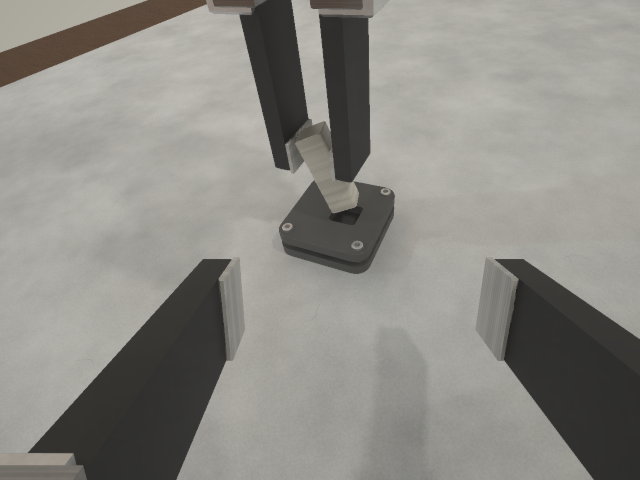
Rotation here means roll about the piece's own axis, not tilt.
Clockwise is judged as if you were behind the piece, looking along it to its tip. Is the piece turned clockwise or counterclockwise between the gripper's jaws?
Counterclockwise
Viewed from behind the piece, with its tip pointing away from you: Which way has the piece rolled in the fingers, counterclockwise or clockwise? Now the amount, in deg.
Counterclockwise, 17°
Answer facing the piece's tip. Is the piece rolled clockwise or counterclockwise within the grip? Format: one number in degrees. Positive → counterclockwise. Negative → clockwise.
-17
